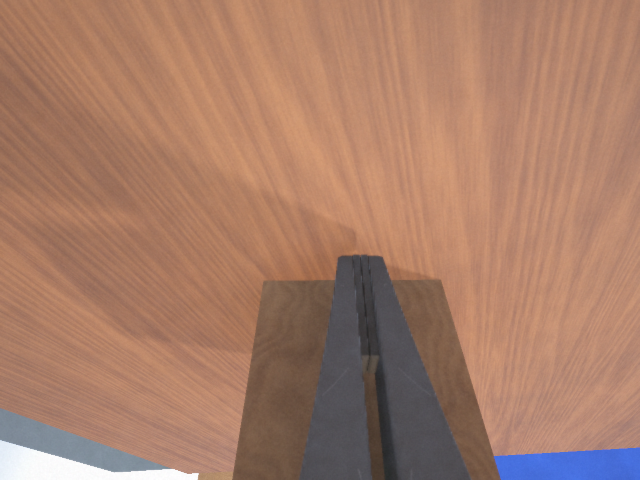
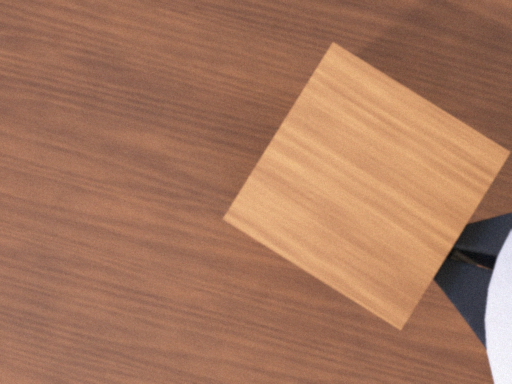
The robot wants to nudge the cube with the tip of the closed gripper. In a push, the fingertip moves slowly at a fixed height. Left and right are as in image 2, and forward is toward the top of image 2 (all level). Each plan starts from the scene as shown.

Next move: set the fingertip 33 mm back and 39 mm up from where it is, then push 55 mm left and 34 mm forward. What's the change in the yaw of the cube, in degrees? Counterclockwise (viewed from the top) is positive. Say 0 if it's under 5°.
-32

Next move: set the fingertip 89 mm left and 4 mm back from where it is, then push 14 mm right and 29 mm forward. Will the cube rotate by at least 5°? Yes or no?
Yes

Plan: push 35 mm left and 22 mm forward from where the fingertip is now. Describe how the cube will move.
It slides along with almost no turn.

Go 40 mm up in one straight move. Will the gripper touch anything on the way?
No.

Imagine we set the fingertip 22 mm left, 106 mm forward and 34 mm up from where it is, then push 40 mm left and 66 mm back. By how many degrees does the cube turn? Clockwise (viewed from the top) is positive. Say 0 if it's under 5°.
-35

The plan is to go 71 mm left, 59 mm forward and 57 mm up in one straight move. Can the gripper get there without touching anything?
No

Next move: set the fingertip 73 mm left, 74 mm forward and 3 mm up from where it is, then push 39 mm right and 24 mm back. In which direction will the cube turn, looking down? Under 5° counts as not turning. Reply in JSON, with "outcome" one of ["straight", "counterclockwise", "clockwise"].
{"outcome": "clockwise"}

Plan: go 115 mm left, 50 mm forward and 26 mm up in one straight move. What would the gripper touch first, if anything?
The cube

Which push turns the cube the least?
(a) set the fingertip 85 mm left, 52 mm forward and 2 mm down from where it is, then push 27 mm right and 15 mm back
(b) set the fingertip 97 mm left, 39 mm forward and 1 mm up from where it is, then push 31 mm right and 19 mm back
(a)

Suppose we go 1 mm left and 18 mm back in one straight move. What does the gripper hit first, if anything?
Nothing
